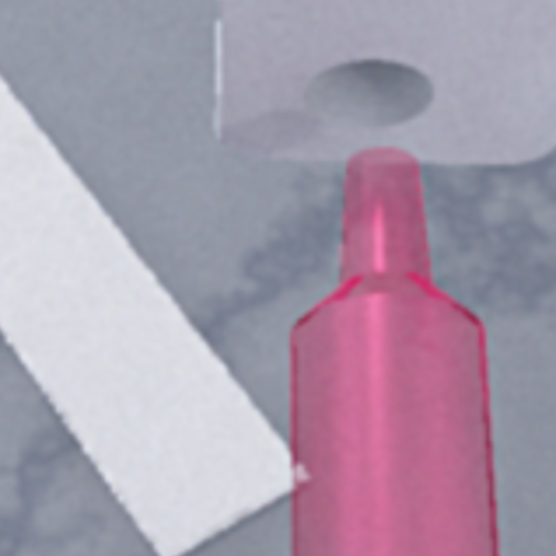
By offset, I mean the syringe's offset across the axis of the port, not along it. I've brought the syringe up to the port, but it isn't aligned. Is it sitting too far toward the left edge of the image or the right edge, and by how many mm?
The right edge, 0.7 mm
